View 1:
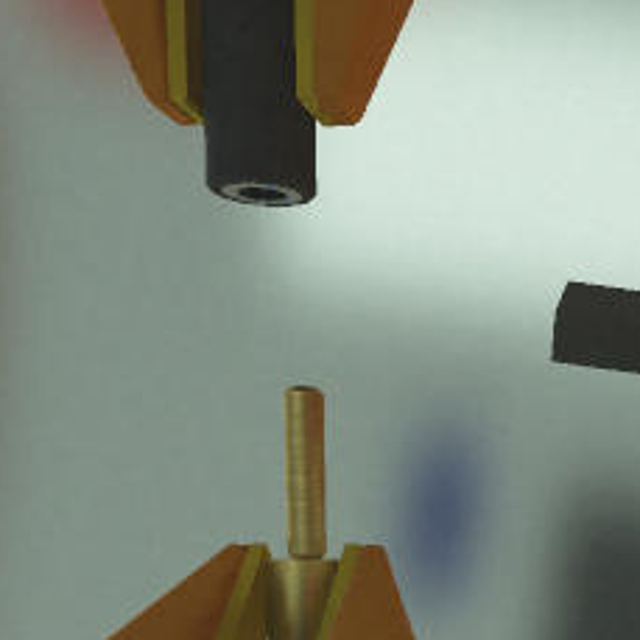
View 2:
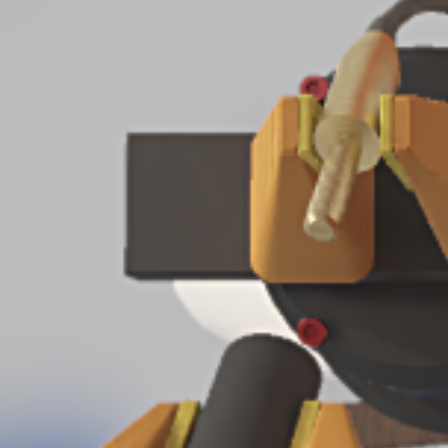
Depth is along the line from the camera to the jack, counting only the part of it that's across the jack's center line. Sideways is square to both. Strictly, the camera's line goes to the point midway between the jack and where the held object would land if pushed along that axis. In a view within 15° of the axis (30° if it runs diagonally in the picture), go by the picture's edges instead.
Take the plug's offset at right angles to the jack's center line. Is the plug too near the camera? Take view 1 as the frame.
No
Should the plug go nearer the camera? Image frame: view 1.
Yes
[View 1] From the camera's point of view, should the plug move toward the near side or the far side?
Toward the near side.
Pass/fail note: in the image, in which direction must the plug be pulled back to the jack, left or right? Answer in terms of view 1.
Left
